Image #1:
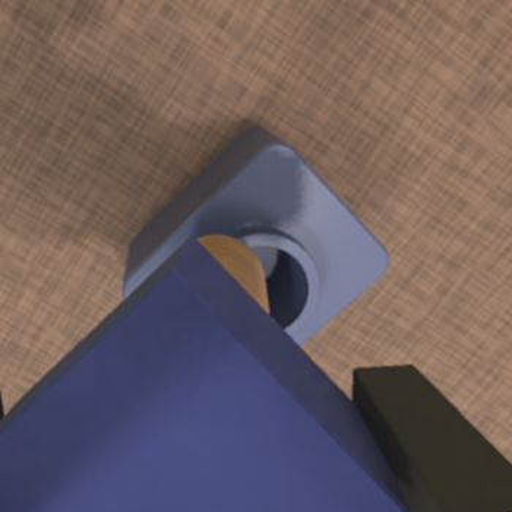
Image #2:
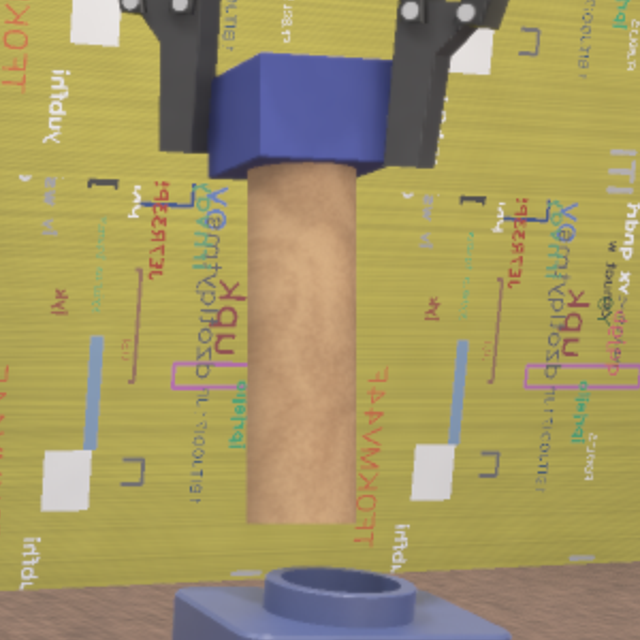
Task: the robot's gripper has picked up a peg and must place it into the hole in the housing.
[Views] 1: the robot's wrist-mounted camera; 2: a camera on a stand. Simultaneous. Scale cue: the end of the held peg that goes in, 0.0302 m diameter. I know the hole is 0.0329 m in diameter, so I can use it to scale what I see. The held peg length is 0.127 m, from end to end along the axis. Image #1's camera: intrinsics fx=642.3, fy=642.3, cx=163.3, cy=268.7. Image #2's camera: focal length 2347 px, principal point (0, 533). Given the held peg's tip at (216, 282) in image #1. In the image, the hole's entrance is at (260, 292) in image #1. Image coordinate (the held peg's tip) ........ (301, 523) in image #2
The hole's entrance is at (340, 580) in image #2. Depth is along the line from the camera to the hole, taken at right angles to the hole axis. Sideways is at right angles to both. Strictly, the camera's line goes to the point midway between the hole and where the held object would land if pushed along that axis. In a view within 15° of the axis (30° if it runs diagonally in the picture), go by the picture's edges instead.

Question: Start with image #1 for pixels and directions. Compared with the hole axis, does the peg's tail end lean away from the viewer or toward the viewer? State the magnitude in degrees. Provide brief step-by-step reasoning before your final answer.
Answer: Leading end at (216, 282)
50 mm back along its center line: (206, 325)
If it were straight, that would be at (234, 351)
The difference has a component of 31.4 px toward the viewer
At about 3.81 px/mm, that's 31.4 / 3.81 = 8.2 mm
Its tail end leans asin(8.2 / 50) = 9° that way, so its leading end points away from the viewer
Answer: 9° toward

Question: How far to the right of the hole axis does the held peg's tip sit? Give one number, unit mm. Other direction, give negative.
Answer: -12.3

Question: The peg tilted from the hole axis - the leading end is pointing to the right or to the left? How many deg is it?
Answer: 5° right

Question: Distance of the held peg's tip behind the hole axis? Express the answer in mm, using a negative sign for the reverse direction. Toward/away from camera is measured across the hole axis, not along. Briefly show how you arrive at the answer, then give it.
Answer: Image #1: leading end at (216, 282), hole at (260, 292)
Image #2: leading end at (301, 523), hole at (340, 580)
Let g be the gap along the axis, d the offset away from image #1's camera, and s the offset to the right in image #1
s ≈ -12.3 mm
In image #1 it looks -8.3 mm out along the axis: 0.38 g + 0.92 d + 0.07 s = -8.3
In image #2 it looks 14.8 mm out along the axis: 0.98 g - 0.18 d = 14.8
Solving: g = 12.7 mm, d = -13.3 mm
Answer: -13.3

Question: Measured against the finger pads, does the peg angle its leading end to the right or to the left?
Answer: Right
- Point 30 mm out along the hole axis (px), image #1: (276, 327)
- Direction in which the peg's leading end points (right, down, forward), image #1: [0.13, -0.19, 0.97]
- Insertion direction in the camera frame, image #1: [-0.01, -0.31, 0.95]
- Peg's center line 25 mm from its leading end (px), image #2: (301, 434)
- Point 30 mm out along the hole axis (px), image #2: (350, 472)
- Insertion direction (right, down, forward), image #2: [-0.06, 0.98, 0.17]
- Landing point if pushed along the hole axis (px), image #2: (297, 568)
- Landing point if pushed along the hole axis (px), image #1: (213, 269)

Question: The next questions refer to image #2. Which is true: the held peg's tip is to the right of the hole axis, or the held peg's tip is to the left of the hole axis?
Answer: Left

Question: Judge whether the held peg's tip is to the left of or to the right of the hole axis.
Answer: Left
